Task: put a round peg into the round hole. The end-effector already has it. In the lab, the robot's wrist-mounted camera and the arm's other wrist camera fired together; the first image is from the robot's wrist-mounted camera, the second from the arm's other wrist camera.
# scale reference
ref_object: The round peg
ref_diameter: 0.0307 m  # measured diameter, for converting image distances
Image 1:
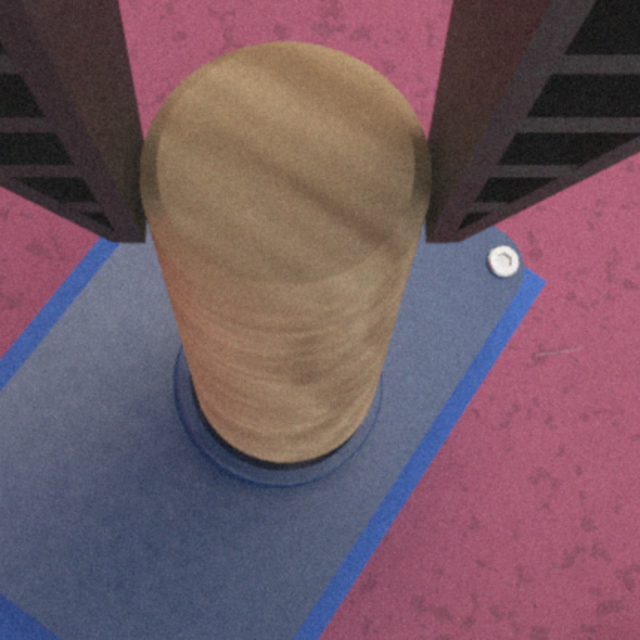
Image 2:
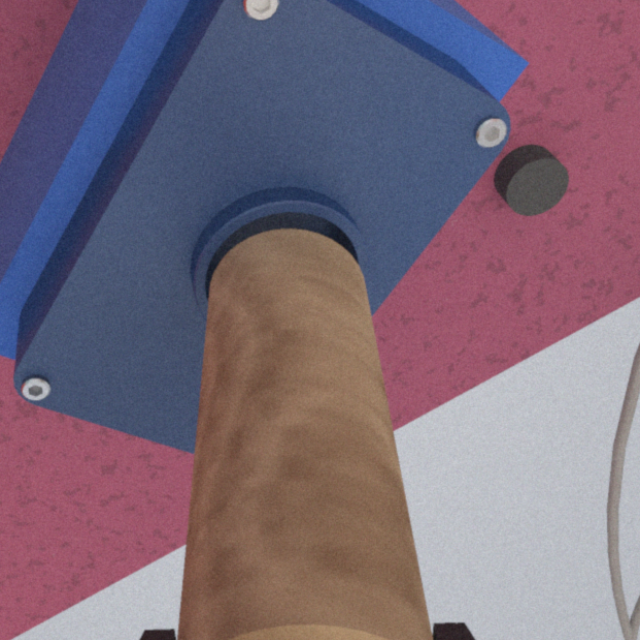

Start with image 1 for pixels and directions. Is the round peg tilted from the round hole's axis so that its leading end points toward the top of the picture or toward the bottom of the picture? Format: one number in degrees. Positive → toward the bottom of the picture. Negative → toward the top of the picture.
3.1
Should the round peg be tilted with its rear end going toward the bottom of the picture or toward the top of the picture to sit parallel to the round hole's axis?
Down
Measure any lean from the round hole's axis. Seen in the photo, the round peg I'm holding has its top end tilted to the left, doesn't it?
Yes
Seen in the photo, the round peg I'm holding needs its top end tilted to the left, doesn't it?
No
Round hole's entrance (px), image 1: (281, 378)
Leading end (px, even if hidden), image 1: (285, 373)
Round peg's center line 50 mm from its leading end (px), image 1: (285, 278)
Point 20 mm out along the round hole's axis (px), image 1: (302, 354)
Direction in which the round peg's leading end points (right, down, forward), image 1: [0.00, 0.37, 0.93]
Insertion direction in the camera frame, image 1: [-0.17, 0.31, 0.93]
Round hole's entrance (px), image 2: (282, 280)
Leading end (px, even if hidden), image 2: (287, 291)
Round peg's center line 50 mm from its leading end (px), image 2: (295, 478)
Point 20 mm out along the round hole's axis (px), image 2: (303, 342)
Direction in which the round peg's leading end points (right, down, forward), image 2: [0.03, -0.53, 0.85]
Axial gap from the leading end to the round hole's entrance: 4.1 mm
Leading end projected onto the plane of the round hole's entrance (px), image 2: (283, 280)
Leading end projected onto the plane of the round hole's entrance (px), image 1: (281, 378)
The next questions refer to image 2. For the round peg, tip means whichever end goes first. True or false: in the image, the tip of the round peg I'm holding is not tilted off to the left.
True
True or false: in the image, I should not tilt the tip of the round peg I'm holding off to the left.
False
